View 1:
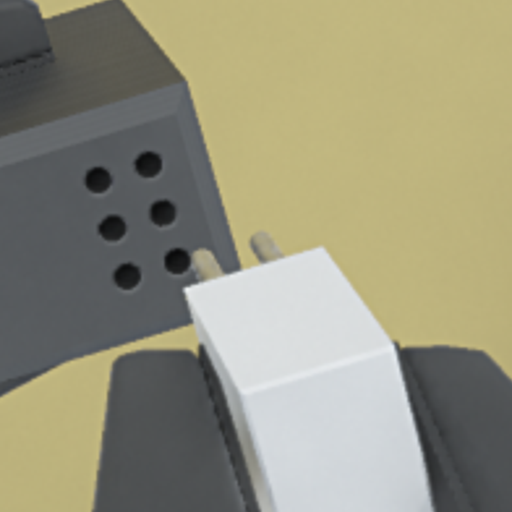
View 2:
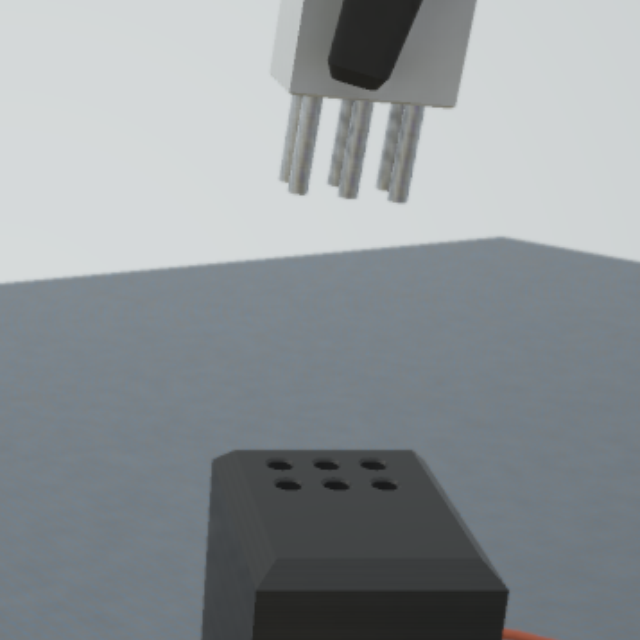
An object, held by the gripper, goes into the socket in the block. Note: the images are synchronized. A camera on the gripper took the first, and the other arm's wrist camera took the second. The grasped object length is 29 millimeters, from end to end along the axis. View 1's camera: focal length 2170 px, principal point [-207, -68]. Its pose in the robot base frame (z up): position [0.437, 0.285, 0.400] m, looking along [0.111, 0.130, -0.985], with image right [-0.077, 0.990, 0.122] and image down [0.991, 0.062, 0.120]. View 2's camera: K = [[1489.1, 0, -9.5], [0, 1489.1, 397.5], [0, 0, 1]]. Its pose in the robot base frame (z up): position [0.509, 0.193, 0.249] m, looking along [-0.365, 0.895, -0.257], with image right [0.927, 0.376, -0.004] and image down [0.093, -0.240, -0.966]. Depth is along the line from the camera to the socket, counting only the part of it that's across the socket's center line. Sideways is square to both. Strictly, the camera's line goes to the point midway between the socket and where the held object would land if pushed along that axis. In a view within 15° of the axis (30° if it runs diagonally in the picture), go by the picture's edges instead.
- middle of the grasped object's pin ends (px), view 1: [246, 305]
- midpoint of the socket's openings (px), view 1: [138, 222]
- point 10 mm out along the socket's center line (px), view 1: [156, 254]
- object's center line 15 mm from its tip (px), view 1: [293, 385]
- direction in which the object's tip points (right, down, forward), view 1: [-0.04, -0.24, 0.97]
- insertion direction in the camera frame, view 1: [-0.01, -0.16, 0.99]
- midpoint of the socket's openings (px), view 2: [331, 473]
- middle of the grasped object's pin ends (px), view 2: [341, 190]
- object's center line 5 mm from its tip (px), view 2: [350, 142]
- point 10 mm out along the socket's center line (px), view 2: [339, 386]
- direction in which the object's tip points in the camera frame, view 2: [-0.08, 0.93, 0.37]
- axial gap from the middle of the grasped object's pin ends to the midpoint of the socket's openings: 29.9 mm
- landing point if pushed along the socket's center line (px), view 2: [317, 456]
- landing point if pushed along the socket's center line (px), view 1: [181, 203]

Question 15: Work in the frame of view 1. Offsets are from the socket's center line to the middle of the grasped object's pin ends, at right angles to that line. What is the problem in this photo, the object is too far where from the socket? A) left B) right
B

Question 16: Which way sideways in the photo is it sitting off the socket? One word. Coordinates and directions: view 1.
right

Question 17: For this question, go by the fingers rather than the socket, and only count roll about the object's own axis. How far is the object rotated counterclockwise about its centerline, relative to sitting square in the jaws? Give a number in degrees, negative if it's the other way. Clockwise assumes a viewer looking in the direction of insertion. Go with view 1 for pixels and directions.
16.3

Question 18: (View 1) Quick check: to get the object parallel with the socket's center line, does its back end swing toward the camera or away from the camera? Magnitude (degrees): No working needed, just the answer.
4.8 degrees toward

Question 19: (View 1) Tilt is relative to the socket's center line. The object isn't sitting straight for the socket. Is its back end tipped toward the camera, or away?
Away

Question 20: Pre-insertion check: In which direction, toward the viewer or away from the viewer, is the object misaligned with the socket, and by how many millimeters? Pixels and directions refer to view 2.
Away from the viewer, 4.2 mm

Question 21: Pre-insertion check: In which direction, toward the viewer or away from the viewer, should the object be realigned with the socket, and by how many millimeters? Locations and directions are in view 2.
Toward the viewer, 4.2 mm
